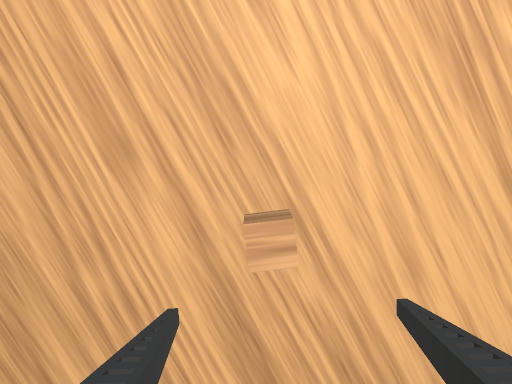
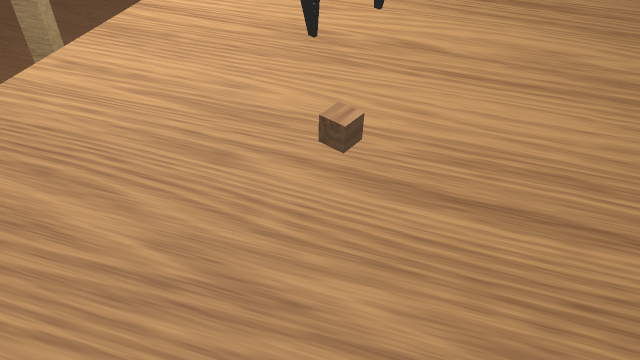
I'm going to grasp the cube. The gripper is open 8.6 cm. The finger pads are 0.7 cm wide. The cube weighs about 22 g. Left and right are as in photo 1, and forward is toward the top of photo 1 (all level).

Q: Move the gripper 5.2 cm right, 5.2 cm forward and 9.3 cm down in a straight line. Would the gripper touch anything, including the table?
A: No
